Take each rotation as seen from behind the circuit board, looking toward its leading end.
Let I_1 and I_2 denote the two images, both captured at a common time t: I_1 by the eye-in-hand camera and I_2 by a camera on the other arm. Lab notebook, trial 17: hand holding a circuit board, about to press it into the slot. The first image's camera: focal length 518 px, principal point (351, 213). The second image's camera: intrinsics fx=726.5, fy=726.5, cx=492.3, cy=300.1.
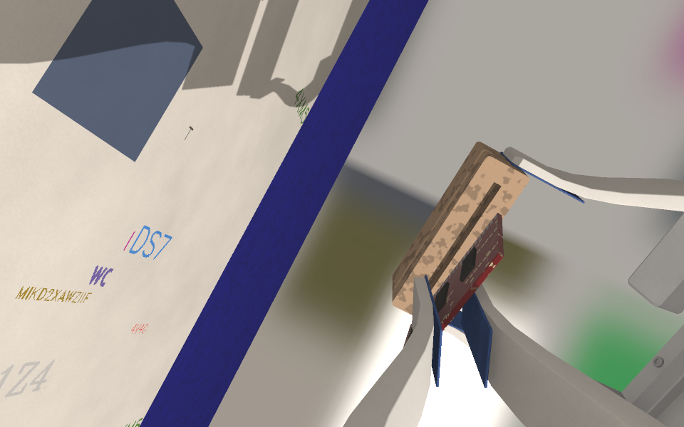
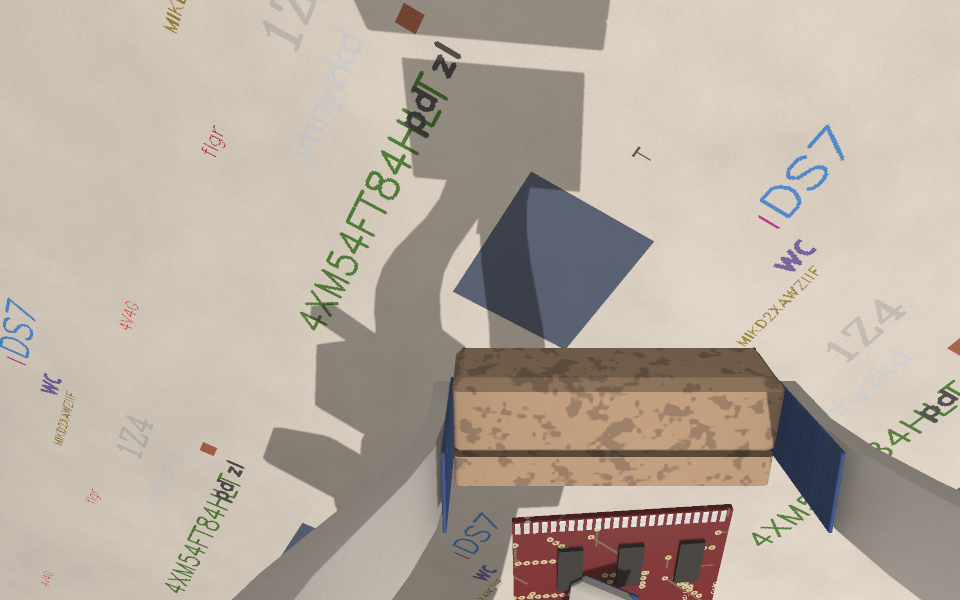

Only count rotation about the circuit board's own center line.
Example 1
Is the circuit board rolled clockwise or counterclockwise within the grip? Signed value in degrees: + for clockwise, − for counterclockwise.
31
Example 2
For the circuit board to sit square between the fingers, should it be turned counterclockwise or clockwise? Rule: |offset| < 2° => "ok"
Counterclockwise
